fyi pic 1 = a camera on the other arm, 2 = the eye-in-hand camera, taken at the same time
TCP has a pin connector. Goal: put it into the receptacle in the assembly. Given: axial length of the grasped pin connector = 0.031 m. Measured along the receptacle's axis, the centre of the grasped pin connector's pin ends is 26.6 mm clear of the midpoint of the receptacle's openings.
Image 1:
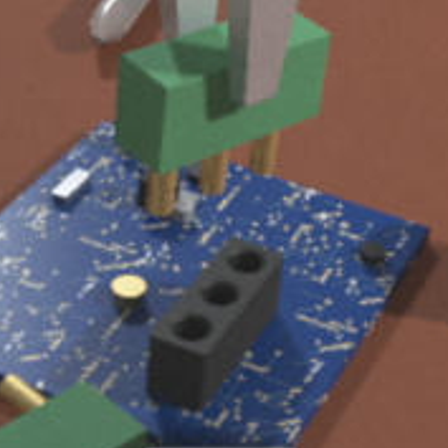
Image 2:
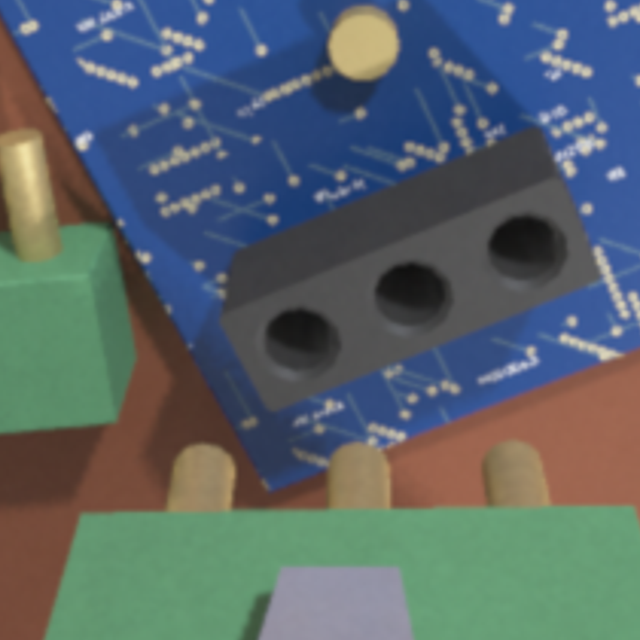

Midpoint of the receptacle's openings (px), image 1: x=219, y=292
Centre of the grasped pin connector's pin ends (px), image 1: x=211, y=188
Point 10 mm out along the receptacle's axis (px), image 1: x=223, y=250
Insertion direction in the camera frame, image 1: [-0.09, 0.86, 0.50]
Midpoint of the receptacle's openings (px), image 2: x=409, y=298
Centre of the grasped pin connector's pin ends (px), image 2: x=358, y=467
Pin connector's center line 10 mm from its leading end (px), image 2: x=359, y=554
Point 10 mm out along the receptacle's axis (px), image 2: x=413, y=350
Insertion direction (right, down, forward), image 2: [-0.01, -0.32, 0.95]
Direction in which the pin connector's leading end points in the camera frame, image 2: [-0.02, -0.34, 0.94]
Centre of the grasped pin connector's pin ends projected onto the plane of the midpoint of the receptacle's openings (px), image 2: x=358, y=304
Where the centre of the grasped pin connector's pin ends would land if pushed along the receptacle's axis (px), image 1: x=201, y=303

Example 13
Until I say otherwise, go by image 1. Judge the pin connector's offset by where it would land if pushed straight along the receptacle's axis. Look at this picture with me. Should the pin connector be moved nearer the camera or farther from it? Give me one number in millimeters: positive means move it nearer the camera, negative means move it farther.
-3.8 mm

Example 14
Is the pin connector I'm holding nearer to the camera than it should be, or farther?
It's nearer than it should be.

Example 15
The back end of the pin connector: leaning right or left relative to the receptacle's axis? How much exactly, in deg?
Right, 1°

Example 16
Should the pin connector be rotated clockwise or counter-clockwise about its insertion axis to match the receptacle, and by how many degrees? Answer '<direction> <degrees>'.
counter-clockwise 24

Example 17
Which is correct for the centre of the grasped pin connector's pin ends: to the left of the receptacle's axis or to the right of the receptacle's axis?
Left

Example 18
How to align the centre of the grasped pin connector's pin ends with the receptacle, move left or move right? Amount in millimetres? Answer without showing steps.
Right, 3.2 mm

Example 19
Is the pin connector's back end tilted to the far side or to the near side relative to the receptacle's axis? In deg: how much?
Near side, 1°
